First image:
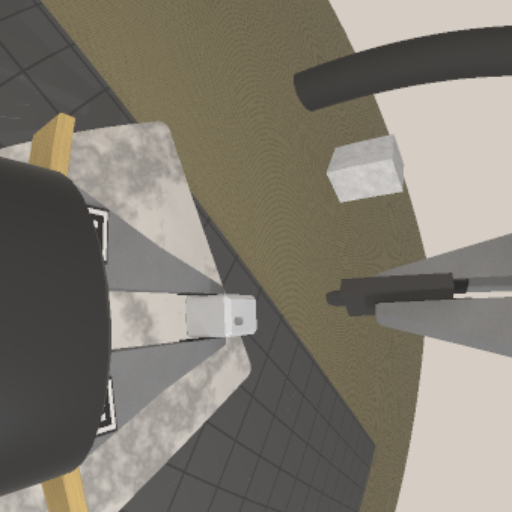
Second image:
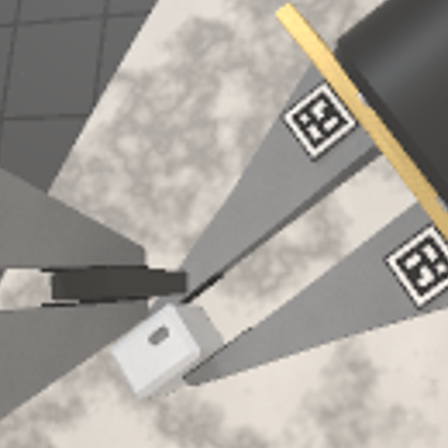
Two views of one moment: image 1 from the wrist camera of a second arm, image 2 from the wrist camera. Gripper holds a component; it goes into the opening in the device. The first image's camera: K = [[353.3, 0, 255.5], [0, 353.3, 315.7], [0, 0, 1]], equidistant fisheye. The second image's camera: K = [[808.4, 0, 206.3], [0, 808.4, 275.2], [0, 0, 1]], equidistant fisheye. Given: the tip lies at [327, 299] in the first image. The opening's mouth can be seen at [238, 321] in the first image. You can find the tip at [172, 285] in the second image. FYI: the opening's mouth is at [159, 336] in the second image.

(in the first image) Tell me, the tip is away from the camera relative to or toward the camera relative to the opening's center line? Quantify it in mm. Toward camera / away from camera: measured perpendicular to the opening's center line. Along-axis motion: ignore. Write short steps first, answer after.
The first image: tip at [327, 299], opening at [238, 321]
The second image: tip at [172, 285], opening at [159, 336]
Let g be the gap along the axis, d the offset away from the first image's camera, and s the offset downward in the first image
s ≈ -6.3 mm
In the first image it looks 25.6 mm out along the axis: 0.85 g + 0.53 d + 0.01 s = 25.6
In the second image it looks -10.7 mm across the axis (down is positive): 0.53 d - 0.85 s = -10.7
Solving: g = 49.1 mm, d = -30.3 mm
=> toward, 30.3 mm
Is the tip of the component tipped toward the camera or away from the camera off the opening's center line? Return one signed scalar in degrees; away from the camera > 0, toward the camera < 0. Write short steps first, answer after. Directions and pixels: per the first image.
If it were straight, the component would be seen about 73° from end-on
It's seen about 75° from end-on
Its tail end leans 75 - 73 = 2° away from the camera, so its tip points toward the camera
=> -2
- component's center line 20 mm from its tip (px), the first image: [396, 295]
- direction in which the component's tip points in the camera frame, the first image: [-0.89, 0.03, 0.45]
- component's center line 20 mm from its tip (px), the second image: [124, 284]
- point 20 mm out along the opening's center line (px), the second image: [124, 337]
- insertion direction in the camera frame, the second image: [0.40, 0.05, 0.91]
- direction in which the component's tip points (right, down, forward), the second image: [0.43, 0.02, 0.90]
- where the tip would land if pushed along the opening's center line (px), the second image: [252, 291]
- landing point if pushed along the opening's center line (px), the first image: [192, 306]
